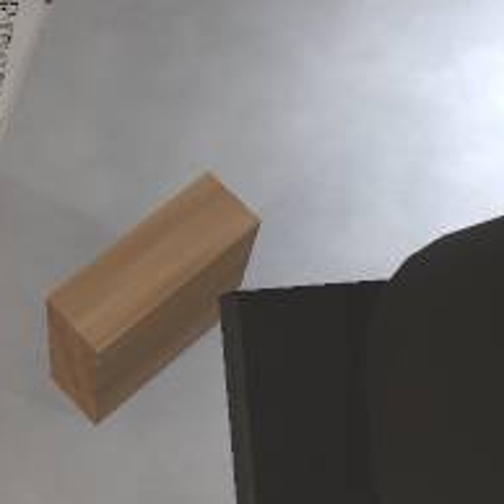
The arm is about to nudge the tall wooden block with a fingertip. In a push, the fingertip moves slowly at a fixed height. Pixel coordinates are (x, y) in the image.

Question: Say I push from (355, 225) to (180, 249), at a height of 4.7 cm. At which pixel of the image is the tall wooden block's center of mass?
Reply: (148, 304)

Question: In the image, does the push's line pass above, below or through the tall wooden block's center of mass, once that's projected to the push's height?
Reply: Above it

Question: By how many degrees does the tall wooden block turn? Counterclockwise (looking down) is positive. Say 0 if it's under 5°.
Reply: 16
